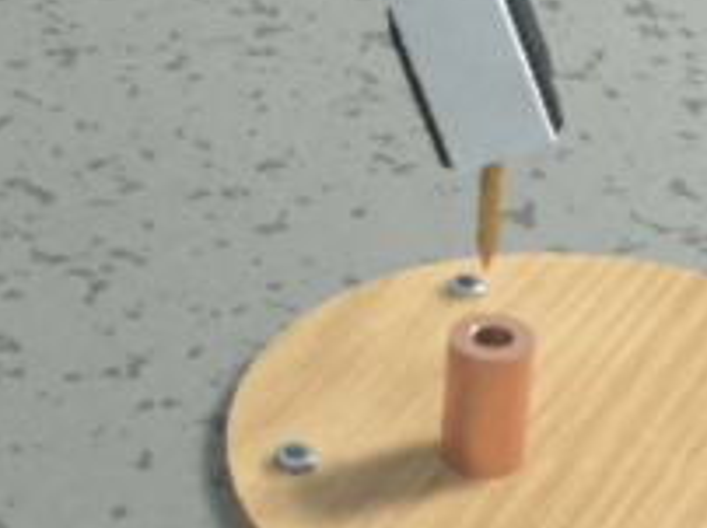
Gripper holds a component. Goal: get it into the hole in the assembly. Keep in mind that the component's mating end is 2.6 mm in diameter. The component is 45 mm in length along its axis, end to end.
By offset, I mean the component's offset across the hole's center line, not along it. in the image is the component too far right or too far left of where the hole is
too far left
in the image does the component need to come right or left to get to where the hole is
right
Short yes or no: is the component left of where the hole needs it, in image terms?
Yes
